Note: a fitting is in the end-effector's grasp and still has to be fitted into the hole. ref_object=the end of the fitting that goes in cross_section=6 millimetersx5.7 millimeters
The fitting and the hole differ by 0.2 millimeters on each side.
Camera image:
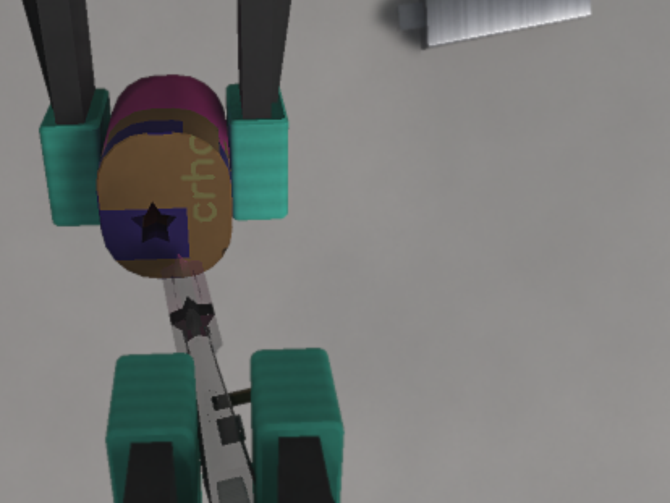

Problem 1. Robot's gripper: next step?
Tilt the fitting's tail end 8.5° left and 6.7° toward the camera, pivoting on its tip. Roll it 8.8° clockwise, as seen from its tail end. Move the fitting 4.3 mm left and 4.7 mm toward the camera. Then slide it straight in.
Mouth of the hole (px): x=154, y=224
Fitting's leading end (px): x=181, y=269
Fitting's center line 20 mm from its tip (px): x=201, y=356
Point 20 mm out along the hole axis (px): x=148, y=289
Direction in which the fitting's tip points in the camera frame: [-0.17, -0.69, 0.70]
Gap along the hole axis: 4.1 mm
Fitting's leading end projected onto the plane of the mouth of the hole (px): x=182, y=256
